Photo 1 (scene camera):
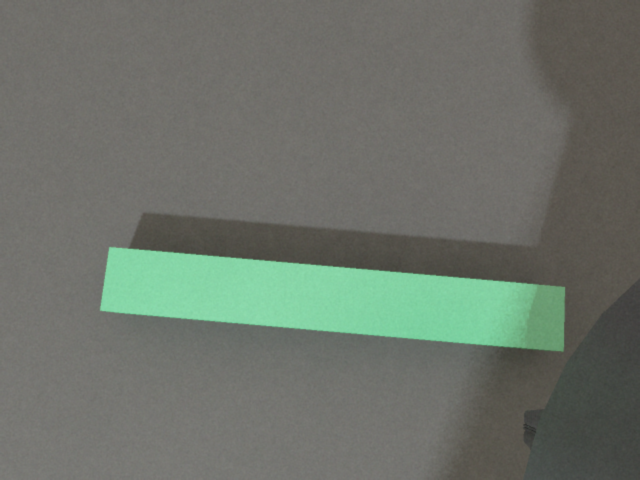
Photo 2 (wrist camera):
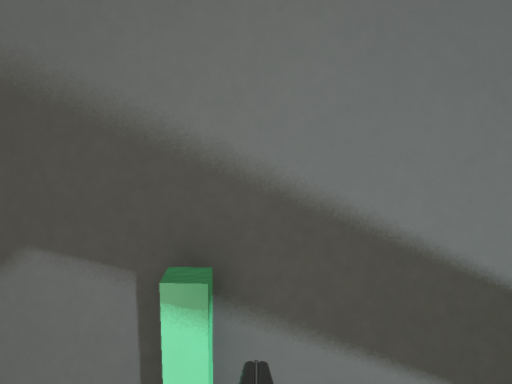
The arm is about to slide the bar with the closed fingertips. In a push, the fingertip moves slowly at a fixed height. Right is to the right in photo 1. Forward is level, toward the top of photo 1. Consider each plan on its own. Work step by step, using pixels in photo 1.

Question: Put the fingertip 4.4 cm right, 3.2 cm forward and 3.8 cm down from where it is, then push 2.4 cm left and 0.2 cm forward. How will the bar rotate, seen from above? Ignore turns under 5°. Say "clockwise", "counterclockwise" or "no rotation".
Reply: Center of mass: (333, 300)
Path: (608, 319) to (544, 314)
Looking along the push, its line passes 0.2 cm right of the center of mass.
That leaves almost no lever to turn it.
Answer: no rotation

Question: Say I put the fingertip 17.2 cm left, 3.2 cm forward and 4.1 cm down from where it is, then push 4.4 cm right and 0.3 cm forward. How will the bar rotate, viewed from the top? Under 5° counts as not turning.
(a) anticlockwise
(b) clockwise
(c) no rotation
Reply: Center of mass: (333, 300)
Path: (22, 322) to (143, 312)
Looking along the push, its line passes 0.1 cm left of the center of mass.
That leaves almost no lever to turn it.
Answer: c

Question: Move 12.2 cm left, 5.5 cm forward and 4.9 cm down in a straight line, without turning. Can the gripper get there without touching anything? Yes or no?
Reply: Path of the gripper's tip: (532, 427) to (166, 261)
Height above the table: 4.9 cm to -0.1 cm
After 8.6 cm, a finger hits the bar at (279, 317).
Answer: No
